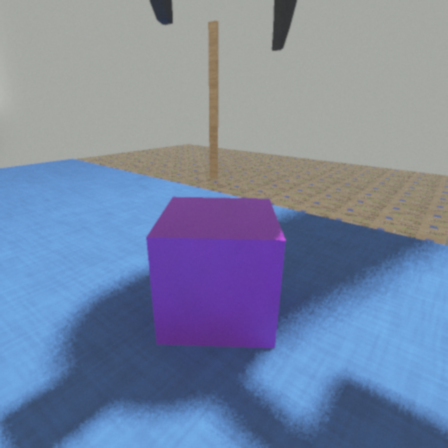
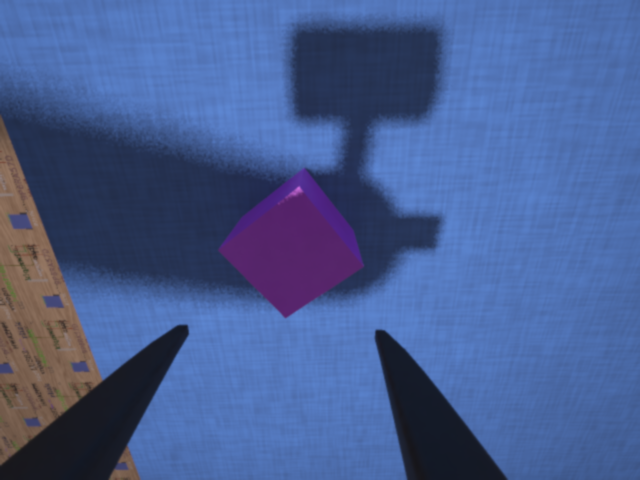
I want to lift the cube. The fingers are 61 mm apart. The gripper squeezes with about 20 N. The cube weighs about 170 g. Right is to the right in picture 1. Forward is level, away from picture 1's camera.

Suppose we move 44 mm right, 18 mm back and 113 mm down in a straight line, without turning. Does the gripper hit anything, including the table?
No
